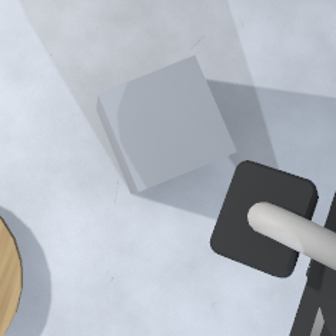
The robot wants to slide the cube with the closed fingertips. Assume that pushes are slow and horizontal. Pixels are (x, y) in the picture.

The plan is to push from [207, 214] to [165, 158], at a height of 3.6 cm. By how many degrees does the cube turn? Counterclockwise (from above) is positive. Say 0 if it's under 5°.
-9
